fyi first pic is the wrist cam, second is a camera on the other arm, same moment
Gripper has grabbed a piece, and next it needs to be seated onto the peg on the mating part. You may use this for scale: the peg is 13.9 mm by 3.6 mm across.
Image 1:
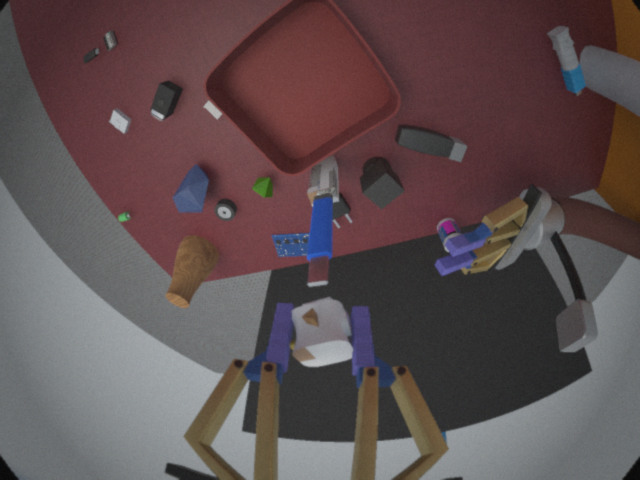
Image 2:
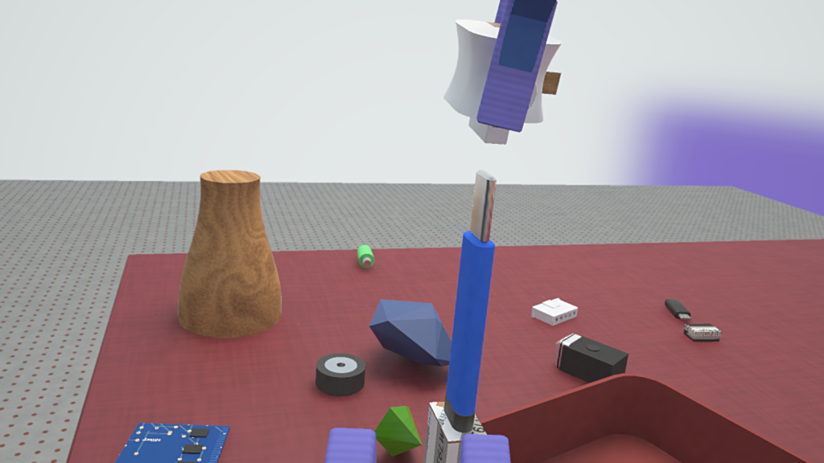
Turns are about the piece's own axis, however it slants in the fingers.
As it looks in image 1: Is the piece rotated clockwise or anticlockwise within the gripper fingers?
anticlockwise
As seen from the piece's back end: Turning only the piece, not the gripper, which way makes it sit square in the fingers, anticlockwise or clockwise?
clockwise
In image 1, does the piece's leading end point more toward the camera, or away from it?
away
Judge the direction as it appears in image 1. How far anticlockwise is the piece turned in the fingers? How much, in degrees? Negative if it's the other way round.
+19
